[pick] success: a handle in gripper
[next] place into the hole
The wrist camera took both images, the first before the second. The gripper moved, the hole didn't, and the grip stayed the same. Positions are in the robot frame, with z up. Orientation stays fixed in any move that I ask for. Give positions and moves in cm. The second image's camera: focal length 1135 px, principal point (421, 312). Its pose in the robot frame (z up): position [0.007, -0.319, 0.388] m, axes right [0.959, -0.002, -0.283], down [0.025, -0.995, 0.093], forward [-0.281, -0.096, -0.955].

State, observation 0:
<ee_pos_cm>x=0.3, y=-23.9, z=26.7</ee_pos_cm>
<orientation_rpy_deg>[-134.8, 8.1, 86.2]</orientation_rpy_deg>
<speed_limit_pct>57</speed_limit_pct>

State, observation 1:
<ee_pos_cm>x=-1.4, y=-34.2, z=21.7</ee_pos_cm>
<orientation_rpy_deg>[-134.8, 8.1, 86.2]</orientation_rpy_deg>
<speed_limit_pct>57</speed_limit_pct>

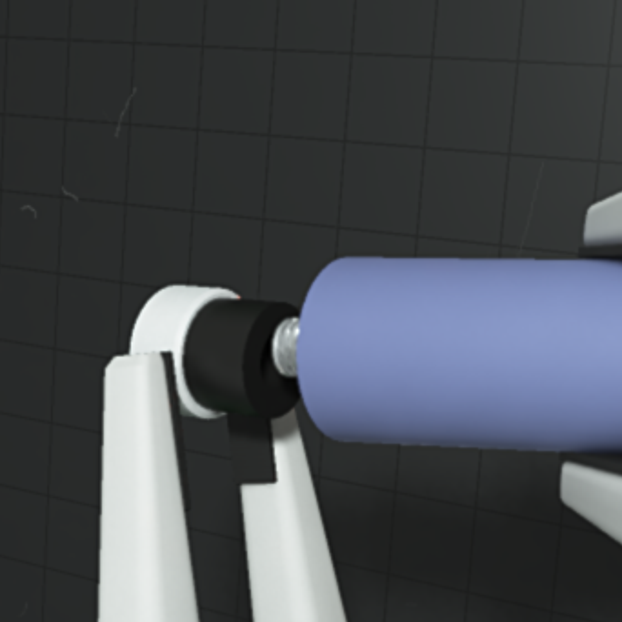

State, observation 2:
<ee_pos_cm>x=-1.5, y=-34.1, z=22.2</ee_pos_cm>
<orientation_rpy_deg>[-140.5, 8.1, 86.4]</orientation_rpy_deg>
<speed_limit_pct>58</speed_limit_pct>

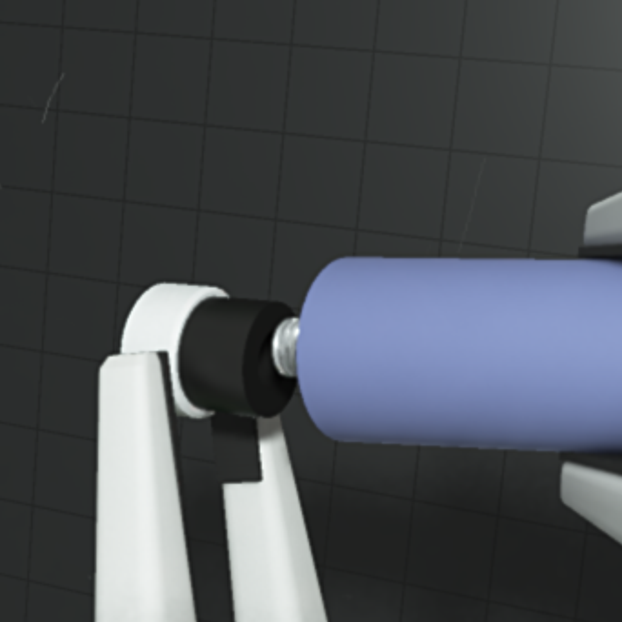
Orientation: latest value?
[-140.5, 8.1, 86.4]

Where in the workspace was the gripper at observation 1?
x=-1.4, y=-34.2, z=21.7

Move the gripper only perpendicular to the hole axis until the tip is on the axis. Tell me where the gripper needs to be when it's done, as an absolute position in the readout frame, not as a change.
x=-1.5, y=-34.4, z=21.7
